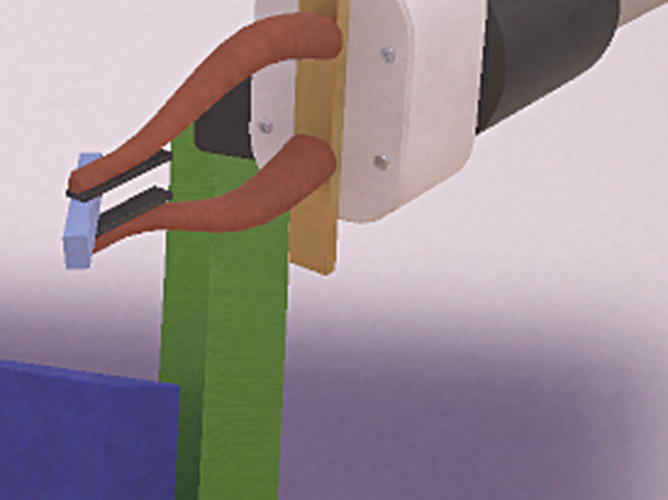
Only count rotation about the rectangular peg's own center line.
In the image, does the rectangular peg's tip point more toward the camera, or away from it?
Toward
